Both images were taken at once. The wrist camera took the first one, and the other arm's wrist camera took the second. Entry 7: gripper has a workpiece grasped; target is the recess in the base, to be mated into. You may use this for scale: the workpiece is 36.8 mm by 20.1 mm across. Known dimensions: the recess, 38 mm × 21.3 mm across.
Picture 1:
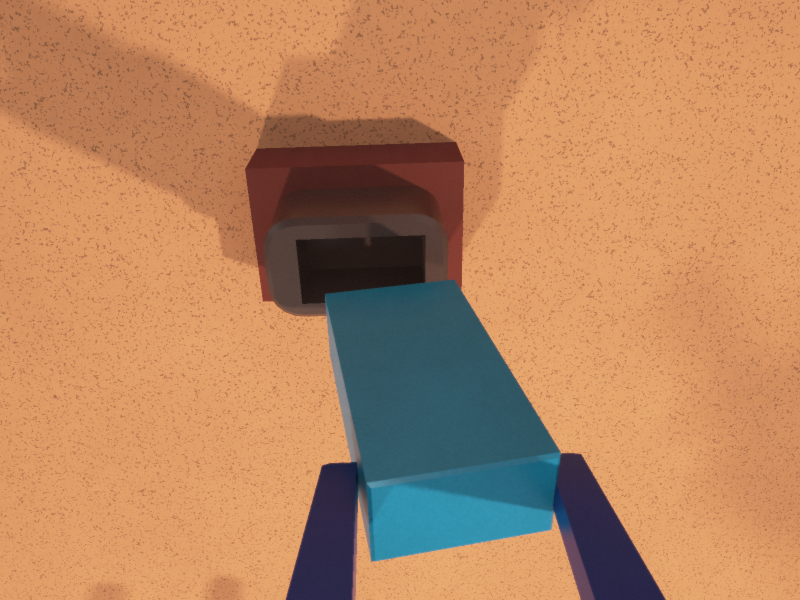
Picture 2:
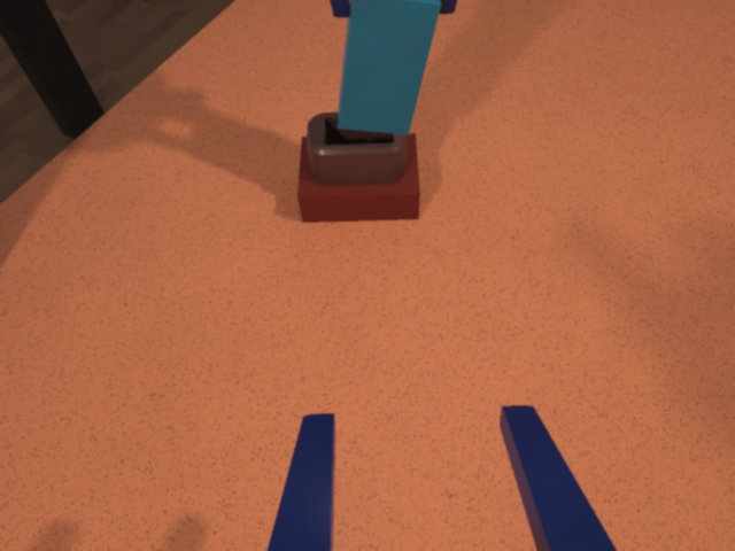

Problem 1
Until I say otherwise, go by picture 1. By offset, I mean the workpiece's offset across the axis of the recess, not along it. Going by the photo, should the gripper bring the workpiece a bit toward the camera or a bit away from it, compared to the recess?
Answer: A bit toward the camera, 7.6 mm.
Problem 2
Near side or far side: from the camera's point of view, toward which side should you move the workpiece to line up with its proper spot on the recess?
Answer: Near side
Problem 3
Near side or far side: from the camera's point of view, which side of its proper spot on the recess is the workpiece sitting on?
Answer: Far side
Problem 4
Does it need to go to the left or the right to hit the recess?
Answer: left
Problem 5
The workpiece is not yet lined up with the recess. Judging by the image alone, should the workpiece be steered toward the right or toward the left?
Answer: Toward the left
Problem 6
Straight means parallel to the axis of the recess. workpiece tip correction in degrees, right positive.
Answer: 9
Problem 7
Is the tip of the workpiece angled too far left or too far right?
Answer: Too far left
